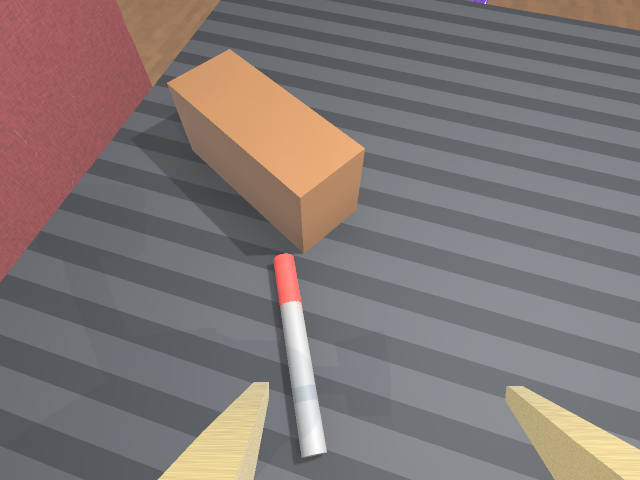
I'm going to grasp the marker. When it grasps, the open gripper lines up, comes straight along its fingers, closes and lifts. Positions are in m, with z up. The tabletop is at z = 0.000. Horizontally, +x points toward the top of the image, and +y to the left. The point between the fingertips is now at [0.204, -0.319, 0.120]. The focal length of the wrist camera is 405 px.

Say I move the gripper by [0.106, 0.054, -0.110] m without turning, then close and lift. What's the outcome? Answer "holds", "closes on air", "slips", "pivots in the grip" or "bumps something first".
holds

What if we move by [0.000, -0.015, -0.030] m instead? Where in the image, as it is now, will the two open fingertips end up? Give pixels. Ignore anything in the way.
[306, 400] and [511, 404]

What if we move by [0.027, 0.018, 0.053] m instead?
[201, 269] and [495, 274]
